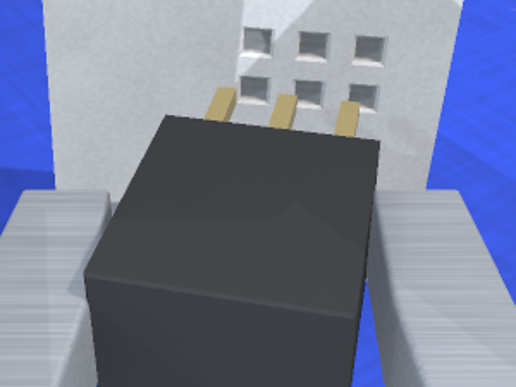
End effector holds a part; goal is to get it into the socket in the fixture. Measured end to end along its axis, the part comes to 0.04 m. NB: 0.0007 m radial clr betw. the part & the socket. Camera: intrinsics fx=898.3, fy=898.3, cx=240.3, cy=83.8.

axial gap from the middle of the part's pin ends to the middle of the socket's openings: 14.7 mm
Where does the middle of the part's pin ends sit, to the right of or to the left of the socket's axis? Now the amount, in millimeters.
left, 3.2 mm
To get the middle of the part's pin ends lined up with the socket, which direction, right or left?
right
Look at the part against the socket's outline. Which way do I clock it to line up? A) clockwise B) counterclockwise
A
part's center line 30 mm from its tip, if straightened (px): (283, 292)
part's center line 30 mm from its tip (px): (238, 287)
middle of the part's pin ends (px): (287, 127)
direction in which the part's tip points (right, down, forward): [0.21, -0.51, 0.84]
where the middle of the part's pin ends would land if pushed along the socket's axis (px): (288, 71)
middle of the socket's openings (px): (310, 71)
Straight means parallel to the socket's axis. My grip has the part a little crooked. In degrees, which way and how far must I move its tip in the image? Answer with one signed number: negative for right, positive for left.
9°
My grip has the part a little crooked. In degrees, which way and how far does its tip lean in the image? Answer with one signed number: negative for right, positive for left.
-9°
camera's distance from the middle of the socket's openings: 13.0 cm
